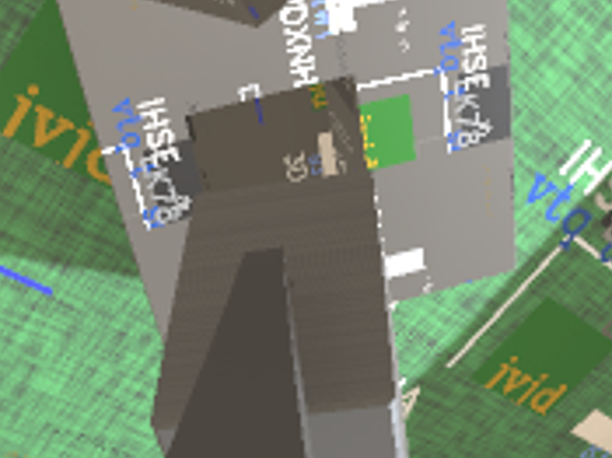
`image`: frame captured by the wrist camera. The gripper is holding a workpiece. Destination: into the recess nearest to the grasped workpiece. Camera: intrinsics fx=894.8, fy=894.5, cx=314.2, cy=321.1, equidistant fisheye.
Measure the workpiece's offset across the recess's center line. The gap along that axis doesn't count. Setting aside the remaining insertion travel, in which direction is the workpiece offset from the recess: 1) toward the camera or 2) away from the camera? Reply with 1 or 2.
2

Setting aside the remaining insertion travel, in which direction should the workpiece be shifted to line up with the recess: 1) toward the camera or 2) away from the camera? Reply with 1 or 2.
1

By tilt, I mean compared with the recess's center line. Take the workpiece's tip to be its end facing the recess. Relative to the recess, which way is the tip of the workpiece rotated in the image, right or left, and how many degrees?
Right, 13.6 degrees

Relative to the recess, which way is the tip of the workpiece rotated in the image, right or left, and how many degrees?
Right, 13.6 degrees

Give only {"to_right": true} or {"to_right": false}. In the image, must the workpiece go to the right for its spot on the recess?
{"to_right": true}

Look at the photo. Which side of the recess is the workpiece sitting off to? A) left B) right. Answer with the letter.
A
